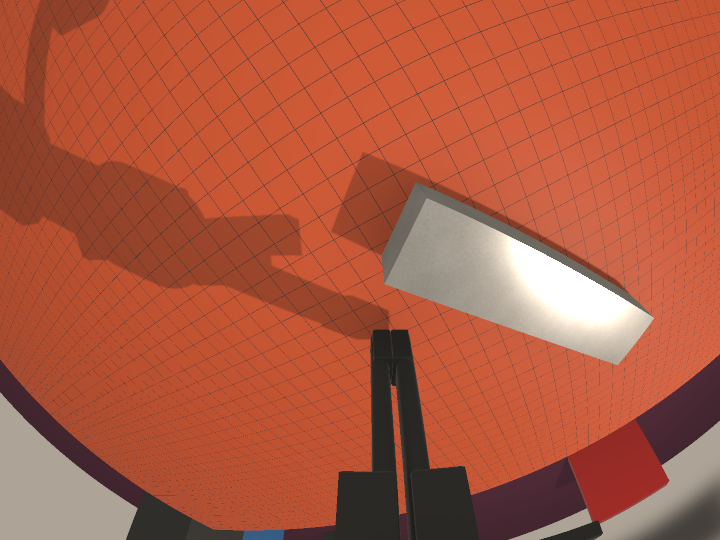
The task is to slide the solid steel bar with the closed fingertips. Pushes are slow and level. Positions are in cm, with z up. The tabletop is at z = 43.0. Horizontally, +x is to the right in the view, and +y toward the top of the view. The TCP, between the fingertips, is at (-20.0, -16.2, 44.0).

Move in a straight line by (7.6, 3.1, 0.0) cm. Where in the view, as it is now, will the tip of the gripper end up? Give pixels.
(539, 291)

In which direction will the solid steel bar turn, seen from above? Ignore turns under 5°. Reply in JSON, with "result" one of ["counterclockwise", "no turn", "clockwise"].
{"result": "clockwise"}
